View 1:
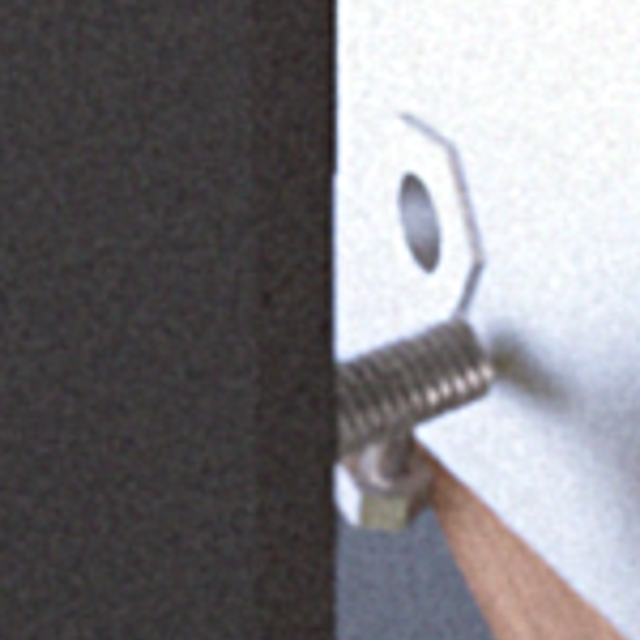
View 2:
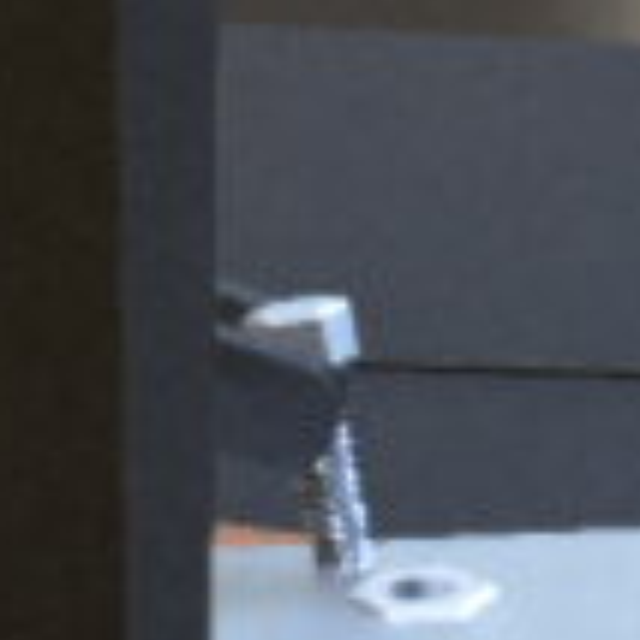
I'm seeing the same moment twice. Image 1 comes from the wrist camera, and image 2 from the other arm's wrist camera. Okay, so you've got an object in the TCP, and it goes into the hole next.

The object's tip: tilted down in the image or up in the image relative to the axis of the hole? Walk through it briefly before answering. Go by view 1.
Tip at [468, 355]
10 mm back along its center line: [326, 412]
If it were straight, that would be at [315, 393]
The difference has a component of 20.9 px down in the image
At about 17.2 px/mm, that's 20.9 / 17.2 = 1.2 mm
Its rear end leans asin(1.2 / 10) = 7° that way, so its tip points up in the image
Answer: up
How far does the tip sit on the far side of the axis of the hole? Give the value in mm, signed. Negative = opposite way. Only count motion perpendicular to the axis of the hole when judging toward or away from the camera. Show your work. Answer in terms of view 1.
View 1: tip at [468, 355], hole at [419, 222]
View 2: tip at [343, 566], hole at [420, 589]
Let g be the gap along the axis, d the offset away from view 1's camera, and s the offset downward in view 1
s ≈ 8.6 mm
In view 1 it looks -1.2 mm out along the axis: 0.92 g + 0.4 d - 0.01 s = -1.2
In view 2 it looks -7.5 mm across the axis (right is positive): 0.88 d - 0.48 s = -7.5
Solving: g = 0.5 mm, d = -3.8 mm
Answer: -3.8
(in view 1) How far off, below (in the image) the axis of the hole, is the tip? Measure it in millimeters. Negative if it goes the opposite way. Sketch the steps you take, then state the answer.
Tip at [468, 355], hole at [419, 222]
Gap along the axis ≈ 0.6 mm
Pushed straight in, it lands at [476, 353]
Its miss has a component of 140.3 px down in the image
Scale that way ≈ 16.4 px/mm
Offset = 140.3 / 16.4 = 8.6 mm
Answer: 8.6
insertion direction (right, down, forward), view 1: [0.92, -0.25, 0.32]
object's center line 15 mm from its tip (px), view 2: [315, 421]
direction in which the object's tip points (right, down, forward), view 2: [0.19, 0.97, 0.13]
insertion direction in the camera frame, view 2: [0.07, 0.98, 0.21]
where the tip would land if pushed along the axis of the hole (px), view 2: [343, 571]
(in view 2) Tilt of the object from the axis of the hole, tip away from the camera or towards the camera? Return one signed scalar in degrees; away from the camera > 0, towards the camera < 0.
-4
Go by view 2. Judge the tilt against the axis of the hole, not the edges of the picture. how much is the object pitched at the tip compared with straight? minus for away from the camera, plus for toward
+4°
